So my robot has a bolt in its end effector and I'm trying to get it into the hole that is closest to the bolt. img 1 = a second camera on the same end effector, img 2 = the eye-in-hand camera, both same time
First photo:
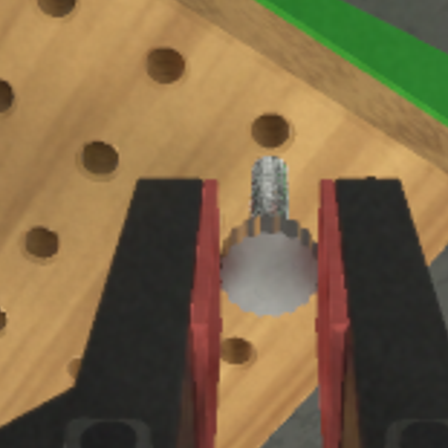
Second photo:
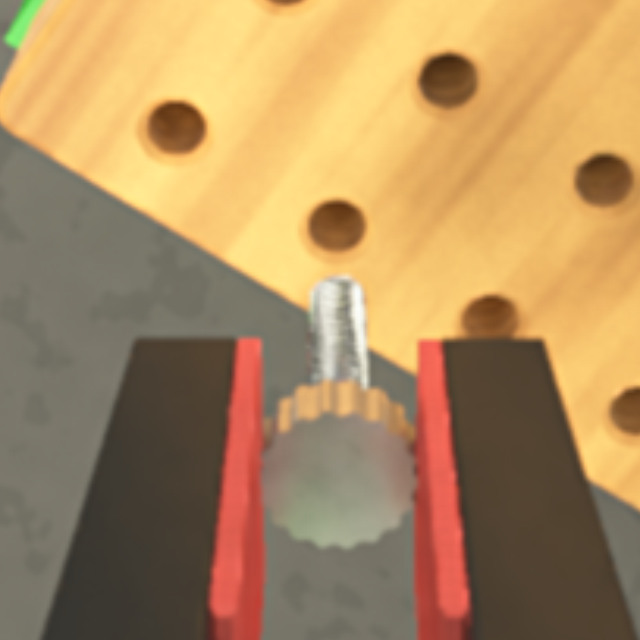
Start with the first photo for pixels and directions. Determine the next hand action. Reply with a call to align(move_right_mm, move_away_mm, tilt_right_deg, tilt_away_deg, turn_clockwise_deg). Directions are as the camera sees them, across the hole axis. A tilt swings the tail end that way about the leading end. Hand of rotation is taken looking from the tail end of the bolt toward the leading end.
align(0.0, 0.3, -1, 0, 0)
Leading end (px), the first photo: [269, 170]
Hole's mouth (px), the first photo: [270, 133]
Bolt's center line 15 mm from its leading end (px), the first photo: [269, 228]
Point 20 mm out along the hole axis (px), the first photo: [269, 203]
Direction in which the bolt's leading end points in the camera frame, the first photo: [0.00, -0.46, 0.89]
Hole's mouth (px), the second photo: [336, 230]
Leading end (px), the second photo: [337, 297]
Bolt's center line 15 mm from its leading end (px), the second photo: [337, 396]
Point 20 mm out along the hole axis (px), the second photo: [338, 345]
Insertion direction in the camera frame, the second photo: [-0.01, -0.31, 0.95]
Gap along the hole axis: 11.7 mm
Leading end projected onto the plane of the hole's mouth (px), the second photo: [336, 233]
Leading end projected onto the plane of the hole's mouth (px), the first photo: [270, 131]
